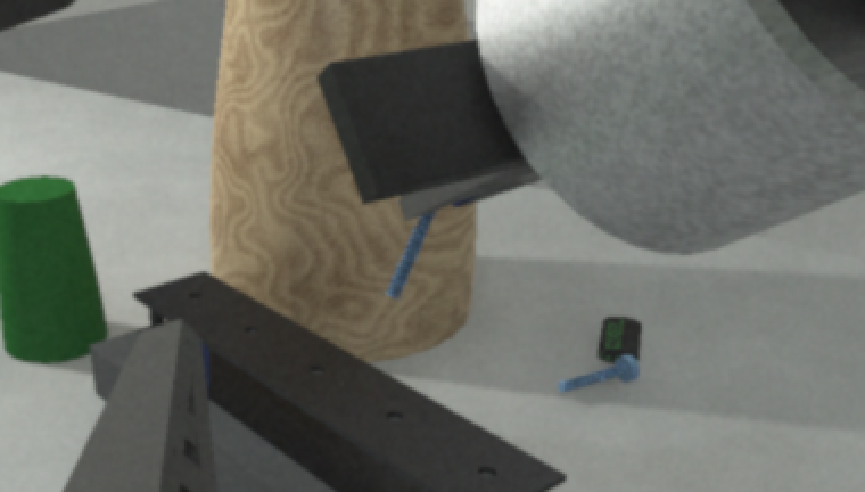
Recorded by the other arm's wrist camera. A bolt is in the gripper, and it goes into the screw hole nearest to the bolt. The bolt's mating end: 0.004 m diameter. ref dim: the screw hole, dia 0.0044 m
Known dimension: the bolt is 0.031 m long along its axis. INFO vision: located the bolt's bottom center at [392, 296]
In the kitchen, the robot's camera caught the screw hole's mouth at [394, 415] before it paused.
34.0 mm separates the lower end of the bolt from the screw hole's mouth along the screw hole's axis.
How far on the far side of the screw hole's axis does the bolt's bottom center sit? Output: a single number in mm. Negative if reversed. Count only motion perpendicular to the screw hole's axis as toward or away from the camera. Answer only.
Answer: 2.7
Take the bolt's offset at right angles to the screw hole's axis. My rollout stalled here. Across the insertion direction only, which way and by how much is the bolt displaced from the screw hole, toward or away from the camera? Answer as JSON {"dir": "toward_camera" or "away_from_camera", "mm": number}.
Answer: {"dir": "away_from_camera", "mm": 2.7}
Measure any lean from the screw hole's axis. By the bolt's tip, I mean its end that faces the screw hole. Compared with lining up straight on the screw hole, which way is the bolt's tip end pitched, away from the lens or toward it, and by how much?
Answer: Toward the lens, 15.8°
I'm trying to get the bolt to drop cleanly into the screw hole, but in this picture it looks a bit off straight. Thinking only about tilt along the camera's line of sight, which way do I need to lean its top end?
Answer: Toward the camera
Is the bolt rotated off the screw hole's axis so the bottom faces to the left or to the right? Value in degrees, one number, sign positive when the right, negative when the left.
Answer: -21.0
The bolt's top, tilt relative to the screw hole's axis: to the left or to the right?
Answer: right
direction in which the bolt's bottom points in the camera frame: [-0.37, 0.89, 0.26]
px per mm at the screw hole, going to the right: 3.8
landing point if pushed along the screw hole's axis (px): [387, 410]
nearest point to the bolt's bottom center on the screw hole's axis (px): [399, 301]
